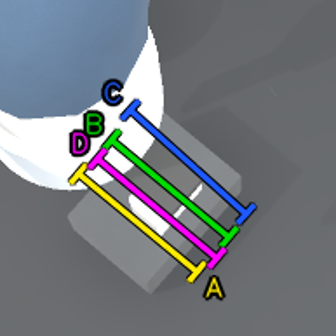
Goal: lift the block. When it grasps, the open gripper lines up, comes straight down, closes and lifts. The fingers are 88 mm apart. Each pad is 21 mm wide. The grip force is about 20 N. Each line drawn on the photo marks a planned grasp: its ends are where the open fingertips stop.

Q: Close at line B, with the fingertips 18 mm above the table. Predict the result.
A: It's held firmly, and lifts cleanly.
